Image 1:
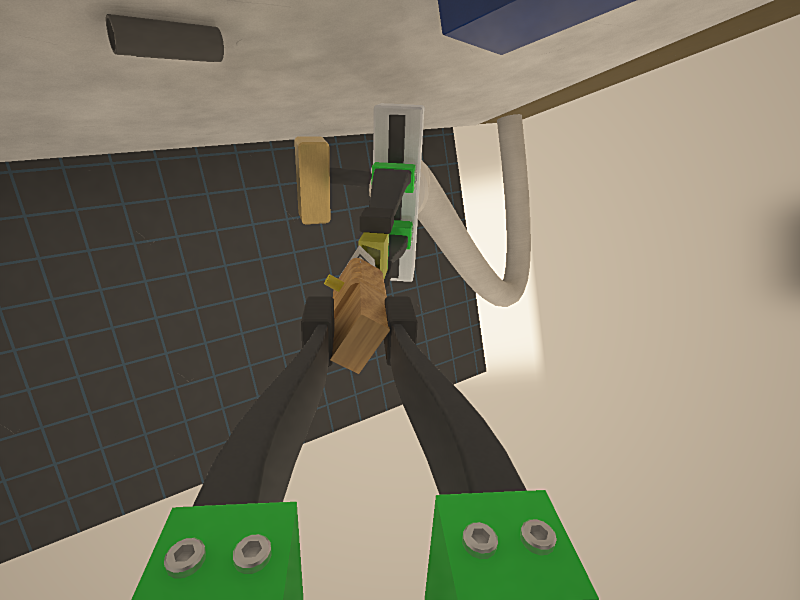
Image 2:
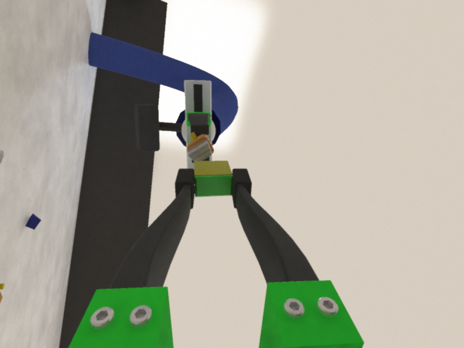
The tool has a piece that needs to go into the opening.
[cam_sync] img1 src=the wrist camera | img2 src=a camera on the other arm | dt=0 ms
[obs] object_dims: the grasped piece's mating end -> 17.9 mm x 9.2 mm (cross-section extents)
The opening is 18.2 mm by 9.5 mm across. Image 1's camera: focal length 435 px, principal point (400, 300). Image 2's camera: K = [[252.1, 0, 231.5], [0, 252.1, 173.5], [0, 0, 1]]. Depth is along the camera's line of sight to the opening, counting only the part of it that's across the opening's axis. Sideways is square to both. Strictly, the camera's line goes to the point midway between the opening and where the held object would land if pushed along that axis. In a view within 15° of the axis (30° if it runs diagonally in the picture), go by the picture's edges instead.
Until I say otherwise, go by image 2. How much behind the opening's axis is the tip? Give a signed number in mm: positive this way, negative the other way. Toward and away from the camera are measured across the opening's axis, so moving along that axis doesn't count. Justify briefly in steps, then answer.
Image 2: tip at (201, 154), opening at (211, 169)
Image 1: tip at (357, 266), opening at (370, 262)
Let g be the gap along the axis, d the offset away from image 2's camera, and s the offset to the right in image 2
s ≈ -5.3 mm
In image 2 it looks 12.5 mm out along the axis: 0.41 g - 0.91 d - 0.04 s = 12.5
In image 1 it looks -4.6 mm across the axis (right is positive): 0.96 d + 0.27 s = -4.6
Solving: g = 22.6 mm, d = -3.3 mm
Final answer: -3.3
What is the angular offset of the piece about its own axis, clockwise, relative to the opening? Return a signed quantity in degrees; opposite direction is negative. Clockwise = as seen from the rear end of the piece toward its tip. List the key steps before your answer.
Across its tip, its midline runs from (191, 160) to (210, 148)
Matched to the opening, that would run from (189, 154) to (212, 153)
So it's rolled about 31° clockwise
Final answer: 31
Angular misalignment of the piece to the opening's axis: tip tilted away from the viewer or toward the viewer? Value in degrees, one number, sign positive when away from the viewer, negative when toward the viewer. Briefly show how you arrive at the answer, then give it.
Tip at (201, 154)
50 mm back along its center line: (200, 144)
If it were straight, that would be at (199, 134)
The difference has a component of 9.7 px away from the viewer
At about 1.06 px/mm, that's 9.7 / 1.06 = 9.2 mm
Its rear end leans asin(9.2 / 50) = 11° that way, so its tip points toward the viewer
Final answer: -11
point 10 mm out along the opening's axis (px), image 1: (367, 269)
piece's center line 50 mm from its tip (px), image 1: (359, 315)
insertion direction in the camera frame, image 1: [0.09, -0.39, 0.92]
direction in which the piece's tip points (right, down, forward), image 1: [-0.10, -0.41, 0.91]
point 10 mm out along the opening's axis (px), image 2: (210, 164)
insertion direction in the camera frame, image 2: [0.14, 0.42, -0.89]
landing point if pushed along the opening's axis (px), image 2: (202, 166)
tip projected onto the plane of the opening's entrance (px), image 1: (365, 251)
